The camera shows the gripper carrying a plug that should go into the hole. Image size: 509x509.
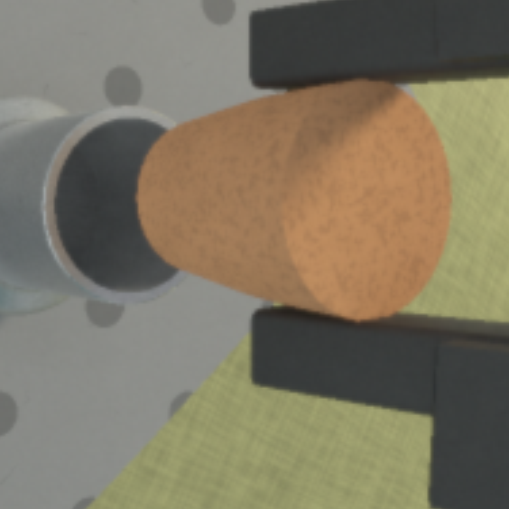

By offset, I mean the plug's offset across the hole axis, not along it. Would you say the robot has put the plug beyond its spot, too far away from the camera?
Yes

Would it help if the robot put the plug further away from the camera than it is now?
No

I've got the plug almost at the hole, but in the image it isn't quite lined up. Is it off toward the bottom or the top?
top

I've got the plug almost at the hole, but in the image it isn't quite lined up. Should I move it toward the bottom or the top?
bottom

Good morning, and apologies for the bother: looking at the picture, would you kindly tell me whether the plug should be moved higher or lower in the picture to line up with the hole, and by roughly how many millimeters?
Lower, by 1.6 mm
